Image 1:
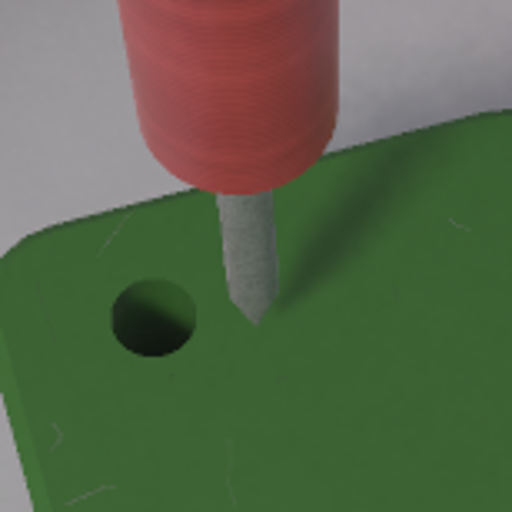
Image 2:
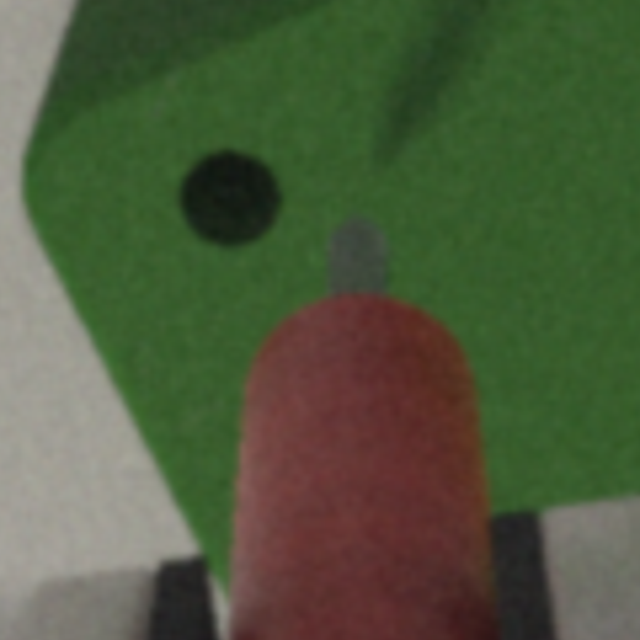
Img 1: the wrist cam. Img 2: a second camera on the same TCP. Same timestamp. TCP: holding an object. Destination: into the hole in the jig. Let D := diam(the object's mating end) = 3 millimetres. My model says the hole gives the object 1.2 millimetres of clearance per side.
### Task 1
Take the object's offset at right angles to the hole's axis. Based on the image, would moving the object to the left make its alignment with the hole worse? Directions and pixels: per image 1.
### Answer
No
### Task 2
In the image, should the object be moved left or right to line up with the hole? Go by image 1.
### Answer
Left
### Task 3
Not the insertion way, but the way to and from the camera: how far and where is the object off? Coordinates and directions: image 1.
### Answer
2.2 mm too close to the camera
